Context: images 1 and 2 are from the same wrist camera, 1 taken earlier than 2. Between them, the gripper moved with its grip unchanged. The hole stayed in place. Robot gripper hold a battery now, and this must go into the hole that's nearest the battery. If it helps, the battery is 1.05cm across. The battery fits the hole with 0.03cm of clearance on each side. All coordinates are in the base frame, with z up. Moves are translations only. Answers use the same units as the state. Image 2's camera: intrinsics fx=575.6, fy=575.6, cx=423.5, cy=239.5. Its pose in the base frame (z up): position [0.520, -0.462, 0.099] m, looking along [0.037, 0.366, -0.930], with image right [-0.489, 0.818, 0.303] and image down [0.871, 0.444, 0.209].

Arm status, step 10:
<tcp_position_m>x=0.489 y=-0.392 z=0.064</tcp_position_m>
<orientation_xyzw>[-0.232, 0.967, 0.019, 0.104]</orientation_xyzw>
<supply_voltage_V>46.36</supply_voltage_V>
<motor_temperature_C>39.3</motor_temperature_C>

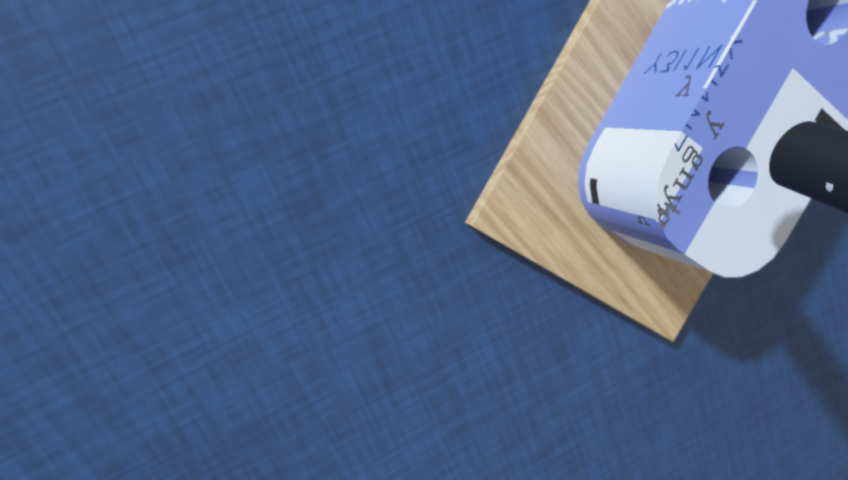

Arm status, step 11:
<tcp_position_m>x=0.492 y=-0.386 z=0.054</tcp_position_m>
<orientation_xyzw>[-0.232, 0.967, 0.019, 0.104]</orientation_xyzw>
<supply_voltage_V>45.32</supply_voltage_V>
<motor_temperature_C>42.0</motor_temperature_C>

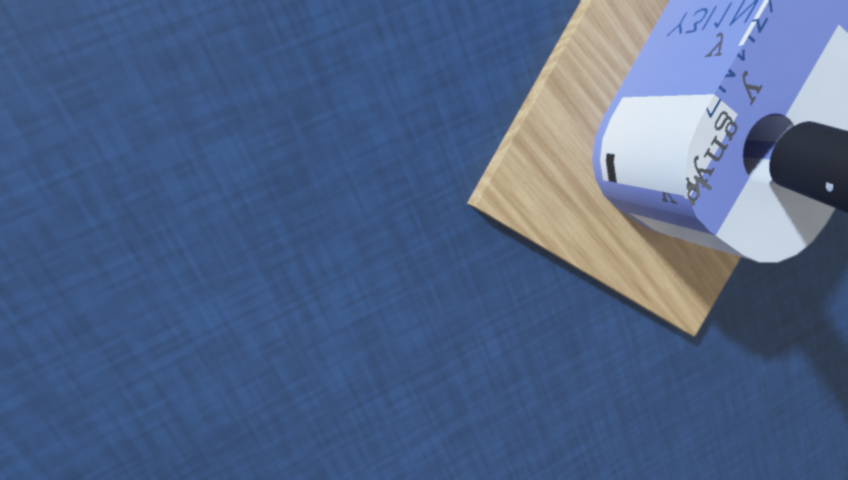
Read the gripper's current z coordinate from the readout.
0.054 m
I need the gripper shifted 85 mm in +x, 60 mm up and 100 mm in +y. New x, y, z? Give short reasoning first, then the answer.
Now at x=0.492 y=-0.386 z=0.054
Move by x=0.085 y=0.100 z=0.060
x: 0.492 + 0.085 = 0.577
y: -0.386 + 0.100 = -0.286
z: 0.054 + 0.060 = 0.114
Answer: x=0.577 y=-0.286 z=0.114
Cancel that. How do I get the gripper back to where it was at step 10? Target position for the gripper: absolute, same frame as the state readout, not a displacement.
x=0.489 y=-0.392 z=0.064
